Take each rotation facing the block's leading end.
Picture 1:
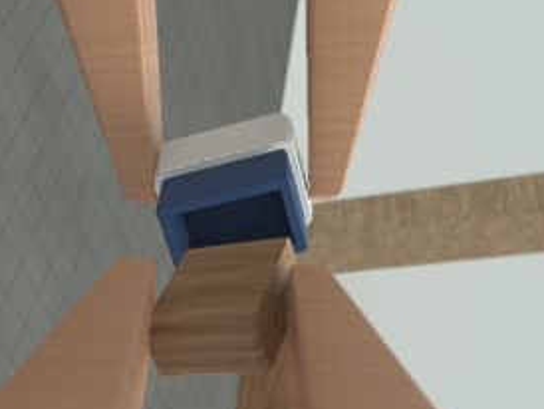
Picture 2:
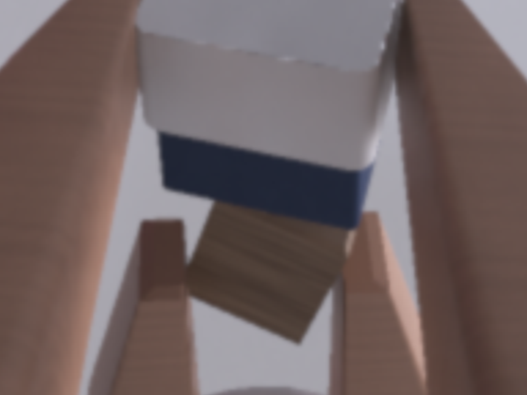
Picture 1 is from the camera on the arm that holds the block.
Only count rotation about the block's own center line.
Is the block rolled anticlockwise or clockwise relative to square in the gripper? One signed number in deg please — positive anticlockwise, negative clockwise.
-20

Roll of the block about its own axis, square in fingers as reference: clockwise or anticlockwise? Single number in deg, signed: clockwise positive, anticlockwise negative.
20

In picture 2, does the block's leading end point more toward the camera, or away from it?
toward
